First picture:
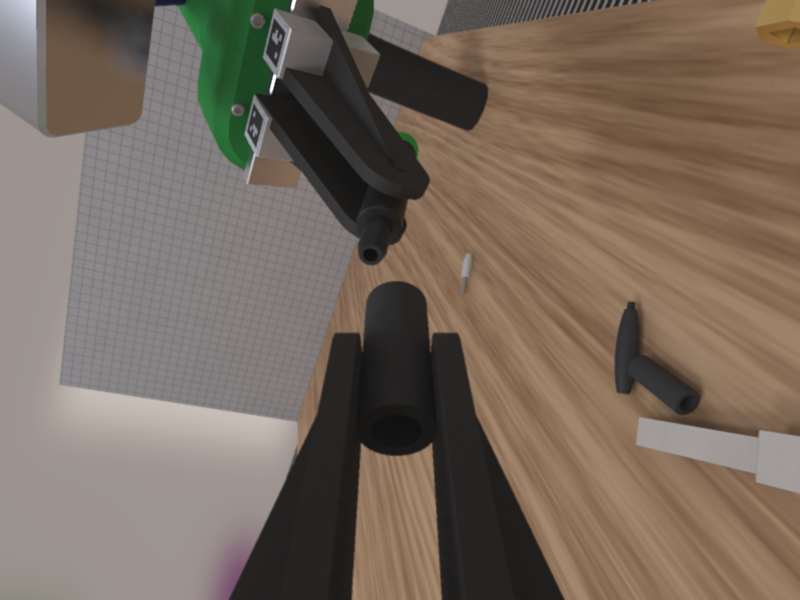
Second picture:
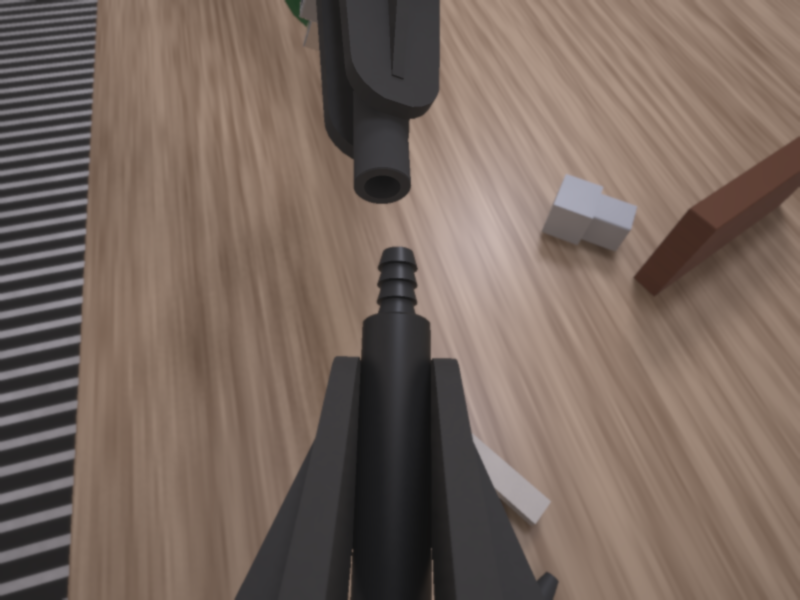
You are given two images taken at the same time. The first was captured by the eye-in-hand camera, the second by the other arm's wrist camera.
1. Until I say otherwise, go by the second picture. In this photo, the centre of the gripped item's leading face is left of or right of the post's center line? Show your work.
Leading end at [382, 187], post at [397, 253]
Gap along the axis ≈ 20.8 mm
Pushed straight on, it lands at [379, 268]
Its miss has a component of 17.9 px left
Scale that way ≈ 4.69 px/mm
Offset = 17.9 / 4.69 = 3.8 mm
Answer: Left
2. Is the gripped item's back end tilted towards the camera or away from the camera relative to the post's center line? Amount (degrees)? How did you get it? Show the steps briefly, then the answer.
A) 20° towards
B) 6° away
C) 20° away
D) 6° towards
Leading end at [382, 187]
20 mm back along its center line: [380, 123]
If it were straight, that would be at [384, 118]
The difference has a component of 5.4 px away from the camera
At about 2.71 px/mm, that's 5.4 / 2.71 = 2.0 mm
Its back end leans asin(2.0 / 20) = 6° that way, so its leading end points towards the camera
Answer: B
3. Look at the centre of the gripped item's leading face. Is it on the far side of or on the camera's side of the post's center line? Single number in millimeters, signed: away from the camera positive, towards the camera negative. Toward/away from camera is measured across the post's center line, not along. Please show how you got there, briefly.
The second picture: leading end at [382, 187], post at [397, 253]
The first picture: leading end at [396, 305], post at [370, 255]
Let g be the gap along the axis, d the offset away from the second picture's camera, and s the offset to the right in the second picture
s ≈ -3.8 mm
In the second picture it looks 15.3 mm out along the axis: 0.91 g - 0.42 d - 0.01 s = 15.3
In the first picture it looks 8.7 mm across the axis (right is positive): 0.99 d - 0.12 s = 8.7
Solving: g = 20.6 mm, d = 8.3 mm
Answer: 8.3
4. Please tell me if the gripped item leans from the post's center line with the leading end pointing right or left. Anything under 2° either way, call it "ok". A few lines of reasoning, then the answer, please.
Leading end at [382, 187]
20 mm back along its center line: [380, 123]
If it were straight, that would be at [384, 118]
The difference has a component of 4.0 px left
At about 3.99 px/mm, that's 4.0 / 3.99 = 1.0 mm
Its back end leans asin(1.0 / 20) = 3° that way, so its leading end points right
Answer: Right
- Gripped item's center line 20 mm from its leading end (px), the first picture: [396, 368]
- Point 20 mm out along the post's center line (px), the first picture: [357, 301]
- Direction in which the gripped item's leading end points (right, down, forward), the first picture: [-0.01, -0.60, 0.80]
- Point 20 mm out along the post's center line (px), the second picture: [399, 170]
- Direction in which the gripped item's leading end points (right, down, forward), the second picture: [0.04, 0.90, -0.43]
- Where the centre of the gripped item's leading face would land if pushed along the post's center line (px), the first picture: [405, 255]
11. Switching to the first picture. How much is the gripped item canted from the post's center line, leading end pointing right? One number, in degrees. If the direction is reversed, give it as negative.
-6
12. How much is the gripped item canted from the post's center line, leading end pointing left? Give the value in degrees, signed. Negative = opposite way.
6
